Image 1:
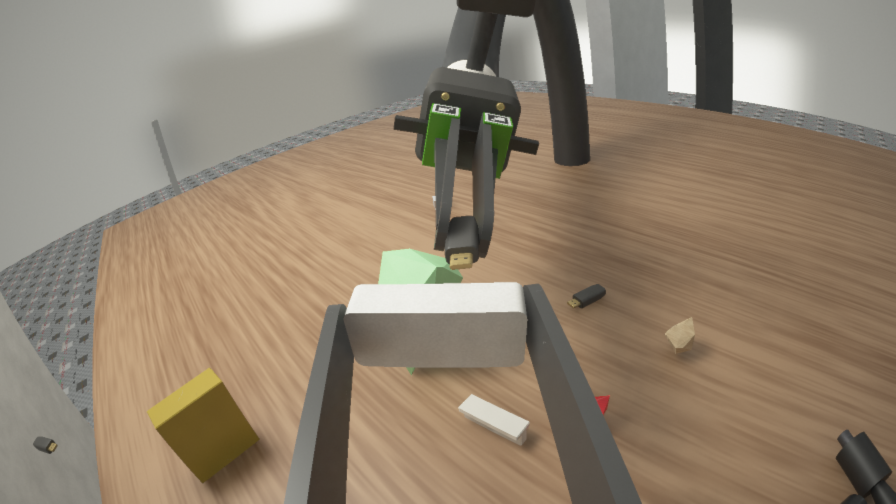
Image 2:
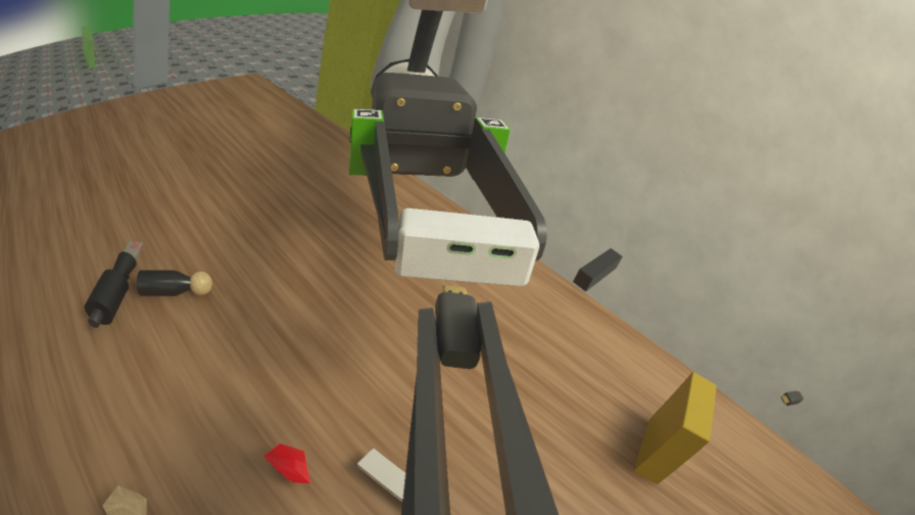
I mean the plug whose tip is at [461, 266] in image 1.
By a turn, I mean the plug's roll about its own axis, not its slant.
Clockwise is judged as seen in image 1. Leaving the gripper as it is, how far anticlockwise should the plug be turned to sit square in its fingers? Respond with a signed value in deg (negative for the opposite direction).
-18
